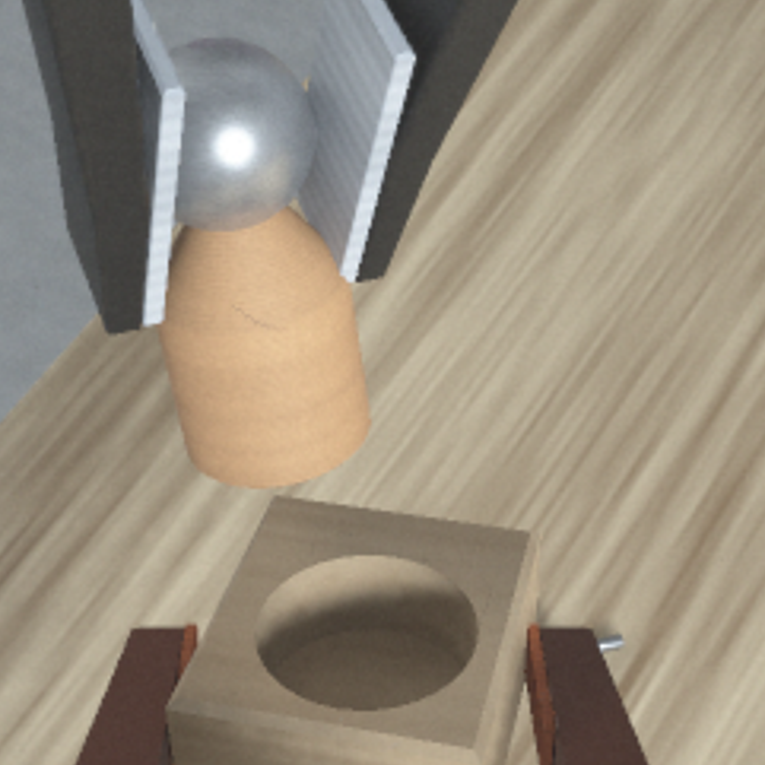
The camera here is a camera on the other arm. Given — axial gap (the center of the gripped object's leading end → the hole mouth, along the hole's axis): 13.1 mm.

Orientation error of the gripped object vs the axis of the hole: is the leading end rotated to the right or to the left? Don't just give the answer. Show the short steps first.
Leading end at [278, 432]
50 mm back along its center line: [206, 68]
If it were straight, that would be at [250, 64]
The difference has a component of 44.3 px to the left
At about 9.05 px/mm, that's 44.3 / 9.05 = 4.9 mm
Its rear end leans asin(4.9 / 50) = 6° that way, so its leading end points to the right
Answer: Right
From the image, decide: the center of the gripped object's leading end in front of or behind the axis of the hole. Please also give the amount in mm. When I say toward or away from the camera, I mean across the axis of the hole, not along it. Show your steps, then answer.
Leading end at [278, 432], hole at [366, 628]
Gap along the axis ≈ 13.1 mm
Pushed straight in, it lands at [284, 511]
Its miss has a component of 121.0 px away from the viewer
Scale that way ≈ 5.07 px/mm
Offset = 121.0 / 5.07 = 23.9 mm
Answer: 23.9 mm behind
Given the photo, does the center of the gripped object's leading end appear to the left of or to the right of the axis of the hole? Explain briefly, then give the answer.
Leading end at [278, 432], hole at [366, 628]
Gap along the axis ≈ 13.1 mm
Pushed straight in, it lands at [284, 511]
Its miss has a component of 74.6 px to the left
Scale that way ≈ 7.75 px/mm
Offset = 74.6 / 7.75 = 9.6 mm
Answer: Left
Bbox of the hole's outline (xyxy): [254, 555, 478, 710]
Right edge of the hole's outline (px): [477, 621]
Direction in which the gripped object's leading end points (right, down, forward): [0.13, 0.81, 0.57]
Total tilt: 6 deg
